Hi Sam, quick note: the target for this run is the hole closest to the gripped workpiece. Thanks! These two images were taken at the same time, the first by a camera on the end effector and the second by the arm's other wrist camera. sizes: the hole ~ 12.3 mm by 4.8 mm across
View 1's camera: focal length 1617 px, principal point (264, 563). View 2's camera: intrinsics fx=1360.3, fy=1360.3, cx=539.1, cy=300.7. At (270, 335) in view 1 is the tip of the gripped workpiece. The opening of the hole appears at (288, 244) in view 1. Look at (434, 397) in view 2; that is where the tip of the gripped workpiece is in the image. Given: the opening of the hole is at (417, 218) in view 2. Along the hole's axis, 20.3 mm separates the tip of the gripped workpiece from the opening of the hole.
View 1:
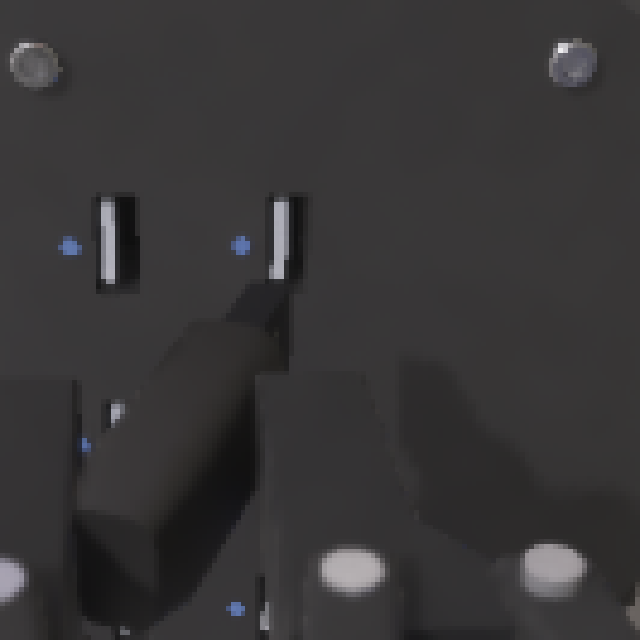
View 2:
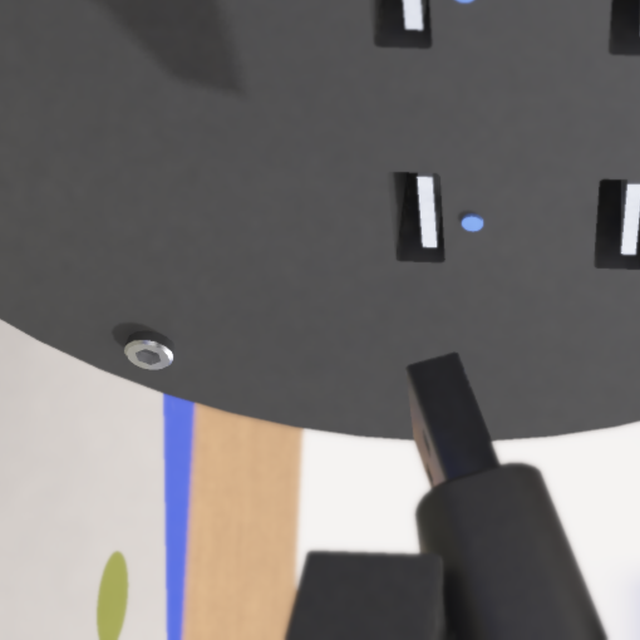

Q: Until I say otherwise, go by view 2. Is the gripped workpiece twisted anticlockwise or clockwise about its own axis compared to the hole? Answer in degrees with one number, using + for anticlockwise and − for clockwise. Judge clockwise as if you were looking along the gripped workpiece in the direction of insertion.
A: 1
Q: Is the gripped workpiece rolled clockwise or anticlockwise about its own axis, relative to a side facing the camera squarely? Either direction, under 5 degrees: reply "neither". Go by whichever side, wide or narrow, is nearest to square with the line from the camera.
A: Clockwise
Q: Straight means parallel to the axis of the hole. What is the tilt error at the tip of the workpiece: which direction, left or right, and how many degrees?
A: Left, 21°
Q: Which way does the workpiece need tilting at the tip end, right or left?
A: Right
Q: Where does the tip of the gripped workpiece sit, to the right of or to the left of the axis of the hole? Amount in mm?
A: Right, 3.4 mm
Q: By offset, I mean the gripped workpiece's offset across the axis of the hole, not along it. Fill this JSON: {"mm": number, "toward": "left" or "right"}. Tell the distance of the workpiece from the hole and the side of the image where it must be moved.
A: {"mm": 3.4, "toward": "left"}
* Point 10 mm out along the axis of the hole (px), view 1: (294, 287)
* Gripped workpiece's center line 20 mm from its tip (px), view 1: (205, 431)
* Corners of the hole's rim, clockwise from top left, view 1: (267, 194), (311, 193), (307, 292), (265, 293)
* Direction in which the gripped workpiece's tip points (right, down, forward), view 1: [0.30, -0.56, 0.77]
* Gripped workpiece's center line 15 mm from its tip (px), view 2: (490, 549)
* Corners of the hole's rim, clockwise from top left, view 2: (386, 171), (440, 173), (445, 263), (395, 261)
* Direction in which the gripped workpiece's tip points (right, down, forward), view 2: [-0.33, -0.75, 0.57]
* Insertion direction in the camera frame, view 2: [0.03, -0.77, 0.64]
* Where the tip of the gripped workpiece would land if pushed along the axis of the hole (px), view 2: (452, 221)
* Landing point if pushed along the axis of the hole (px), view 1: (258, 243)
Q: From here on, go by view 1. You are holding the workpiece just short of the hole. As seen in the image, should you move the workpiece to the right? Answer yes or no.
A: Yes
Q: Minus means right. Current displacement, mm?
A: 3.3 mm
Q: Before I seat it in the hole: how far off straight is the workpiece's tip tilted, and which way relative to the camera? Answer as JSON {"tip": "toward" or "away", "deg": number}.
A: {"tip": "away", "deg": 6}
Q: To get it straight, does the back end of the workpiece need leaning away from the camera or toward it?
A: Away from the camera
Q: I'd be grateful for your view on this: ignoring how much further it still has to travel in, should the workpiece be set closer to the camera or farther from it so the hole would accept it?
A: farther
